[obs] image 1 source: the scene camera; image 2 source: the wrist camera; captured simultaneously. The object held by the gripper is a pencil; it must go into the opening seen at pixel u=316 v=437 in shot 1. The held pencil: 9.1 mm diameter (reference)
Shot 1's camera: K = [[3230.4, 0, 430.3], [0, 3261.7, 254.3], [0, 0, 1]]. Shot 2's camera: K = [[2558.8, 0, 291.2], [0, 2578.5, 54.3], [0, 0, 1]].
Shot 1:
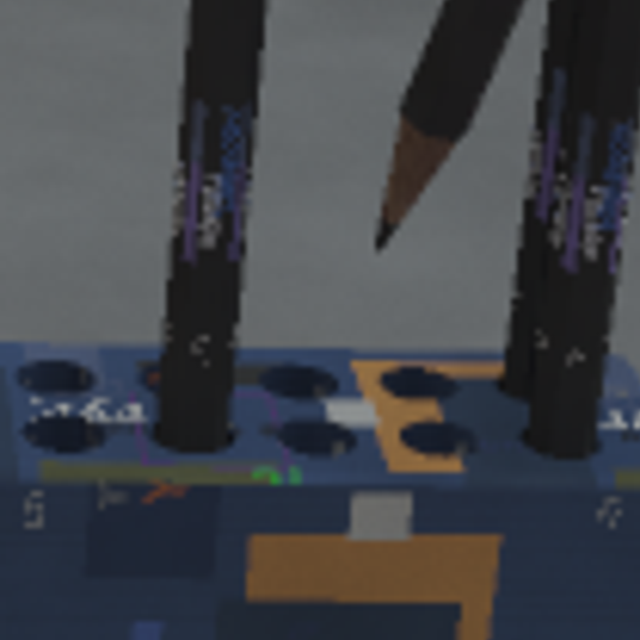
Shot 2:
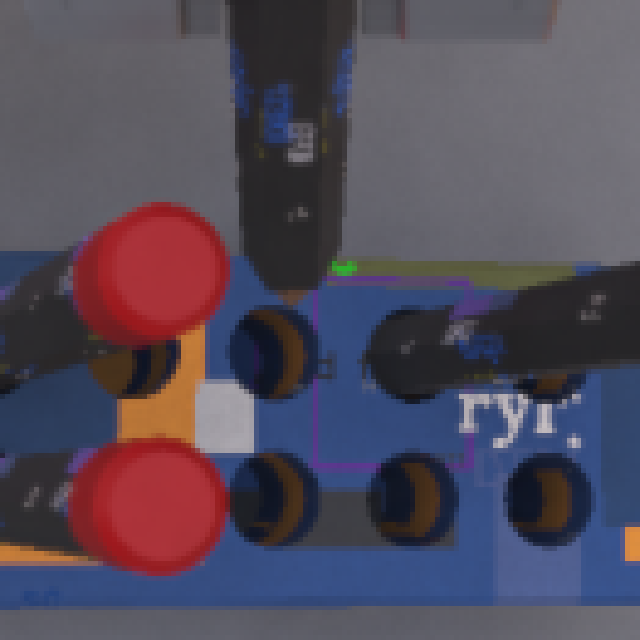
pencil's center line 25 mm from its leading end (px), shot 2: (291, 230)
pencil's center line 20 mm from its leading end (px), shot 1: (436, 112)
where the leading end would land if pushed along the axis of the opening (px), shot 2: (234, 320)
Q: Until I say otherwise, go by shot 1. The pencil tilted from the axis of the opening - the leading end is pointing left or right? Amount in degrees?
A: 15.0° left
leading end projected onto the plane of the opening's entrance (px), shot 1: (356, 450)
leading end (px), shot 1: (377, 249)
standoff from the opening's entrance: 27 mm
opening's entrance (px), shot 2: (274, 352)
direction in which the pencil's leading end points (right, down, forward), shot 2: [0.00, 0.35, 0.94]
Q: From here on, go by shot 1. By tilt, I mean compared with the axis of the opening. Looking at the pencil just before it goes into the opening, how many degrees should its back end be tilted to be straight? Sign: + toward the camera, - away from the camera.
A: -8.4°
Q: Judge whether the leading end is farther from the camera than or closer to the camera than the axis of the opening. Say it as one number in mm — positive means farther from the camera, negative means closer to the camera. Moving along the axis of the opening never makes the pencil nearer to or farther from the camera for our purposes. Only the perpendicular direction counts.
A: -2
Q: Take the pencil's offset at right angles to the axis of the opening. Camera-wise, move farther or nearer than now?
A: Farther
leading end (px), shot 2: (291, 303)
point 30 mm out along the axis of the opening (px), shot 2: (343, 337)
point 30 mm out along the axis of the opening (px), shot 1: (339, 213)
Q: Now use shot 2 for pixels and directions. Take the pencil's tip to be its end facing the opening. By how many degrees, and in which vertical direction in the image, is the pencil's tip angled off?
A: 10.9° down
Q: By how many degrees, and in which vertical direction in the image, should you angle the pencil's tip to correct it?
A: 10.9° up
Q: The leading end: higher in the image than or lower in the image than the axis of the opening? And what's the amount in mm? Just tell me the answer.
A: 3 mm higher
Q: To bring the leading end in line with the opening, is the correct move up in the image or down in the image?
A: down
